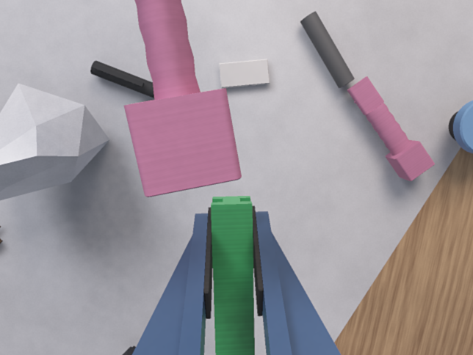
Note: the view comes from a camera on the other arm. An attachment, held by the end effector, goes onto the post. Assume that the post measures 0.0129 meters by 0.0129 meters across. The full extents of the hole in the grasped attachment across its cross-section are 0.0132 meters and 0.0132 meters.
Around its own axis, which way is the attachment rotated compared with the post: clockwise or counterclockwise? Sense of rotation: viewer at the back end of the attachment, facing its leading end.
Counterclockwise

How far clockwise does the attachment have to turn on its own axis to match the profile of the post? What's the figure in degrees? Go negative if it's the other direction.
4

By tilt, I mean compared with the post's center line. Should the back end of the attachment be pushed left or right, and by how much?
Right, 9°

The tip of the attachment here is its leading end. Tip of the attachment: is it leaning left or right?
Right.

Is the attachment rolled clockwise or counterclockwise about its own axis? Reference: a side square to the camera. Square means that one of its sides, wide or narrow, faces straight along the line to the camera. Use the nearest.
Clockwise

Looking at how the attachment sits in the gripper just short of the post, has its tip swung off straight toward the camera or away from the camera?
Its tip has swung 4° away from the camera.

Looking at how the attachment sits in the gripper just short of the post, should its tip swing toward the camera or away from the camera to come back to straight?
Its tip should swing 4° toward the camera.

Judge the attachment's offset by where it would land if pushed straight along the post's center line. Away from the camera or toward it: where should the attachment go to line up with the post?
Away from it

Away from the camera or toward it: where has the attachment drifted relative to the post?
Toward it
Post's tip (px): (231, 200)
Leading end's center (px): (194, 178)
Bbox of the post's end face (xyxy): [211, 195, 251, 204]
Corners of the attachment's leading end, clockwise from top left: (154, 177), (234, 162), (242, 179), (143, 198)
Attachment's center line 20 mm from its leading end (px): (177, 91)
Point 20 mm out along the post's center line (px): (230, 139)
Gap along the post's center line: 13.1 mm
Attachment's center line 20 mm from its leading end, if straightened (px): (191, 90)
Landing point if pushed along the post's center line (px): (196, 233)
